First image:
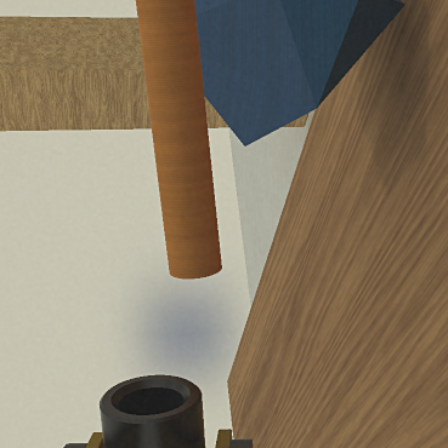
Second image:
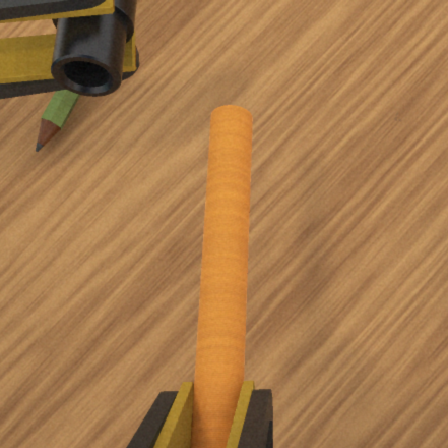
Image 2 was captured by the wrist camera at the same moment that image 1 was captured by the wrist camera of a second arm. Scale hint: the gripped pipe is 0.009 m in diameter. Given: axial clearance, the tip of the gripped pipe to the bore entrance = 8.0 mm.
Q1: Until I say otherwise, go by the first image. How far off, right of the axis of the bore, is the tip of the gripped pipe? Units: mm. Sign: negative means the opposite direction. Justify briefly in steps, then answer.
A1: Tip at (195,269), bore at (150,396)
Gap along the axis ≈ 8.0 mm
Pushed straight in, it lands at (198,312)
Its miss has a component of 53.5 px right
Scale that way ≈ 6.39 px/mm
Offset = 53.5 / 6.39 = 8.4 mm
Answer: 8.4
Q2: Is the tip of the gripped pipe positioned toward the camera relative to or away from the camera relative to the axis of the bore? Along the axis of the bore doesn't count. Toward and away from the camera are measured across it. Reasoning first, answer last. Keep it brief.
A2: The first image: tip at (195,269), bore at (150,396)
The second image: tip at (231,117), bore at (86,77)
Let g be the gap along the axis, d the offset away from the first image's camera, and s the offset to the right in the first image
s ≈ 8.4 mm
In the first image it looks 20.6 mm out along the axis: 0.89 g + 0.45 d - 0.02 s = 20.6
In the second image it looks 30.4 mm across the axis (right is positive): 0.88 d + 0.48 s = 30.4
Solving: g = 8.2 mm, d = 30.0 mm
Answer: away
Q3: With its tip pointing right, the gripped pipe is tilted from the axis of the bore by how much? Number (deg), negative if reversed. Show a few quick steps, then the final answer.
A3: Tip at (195,269)
30 mm back along its center line: (175,93)
If it were straight, that would be at (184,93)
The difference has a component of 8.3 px left
At about 6.31 px/mm, that's 8.3 / 6.31 = 1.3 mm
Its rear end leans asin(1.3 / 30) = 2° that way, so its tip points right
Answer: 2
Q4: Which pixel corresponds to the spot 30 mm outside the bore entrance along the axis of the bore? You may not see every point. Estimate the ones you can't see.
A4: (132,191)
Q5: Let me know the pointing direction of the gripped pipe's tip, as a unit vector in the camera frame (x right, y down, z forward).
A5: [0.07, 0.94, 0.34]
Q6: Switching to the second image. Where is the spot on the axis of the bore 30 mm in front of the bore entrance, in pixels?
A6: (70,201)
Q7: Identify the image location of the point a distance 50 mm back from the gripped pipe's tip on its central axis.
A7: (221,335)
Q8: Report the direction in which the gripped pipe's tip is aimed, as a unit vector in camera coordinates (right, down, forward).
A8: [-0.03, -0.90, 0.43]
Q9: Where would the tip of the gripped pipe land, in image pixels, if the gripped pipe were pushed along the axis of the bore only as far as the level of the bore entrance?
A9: (233,87)
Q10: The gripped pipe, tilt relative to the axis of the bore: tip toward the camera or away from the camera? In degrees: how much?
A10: away, 2°
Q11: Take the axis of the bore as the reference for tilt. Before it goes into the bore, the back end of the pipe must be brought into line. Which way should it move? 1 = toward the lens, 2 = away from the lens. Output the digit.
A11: 2
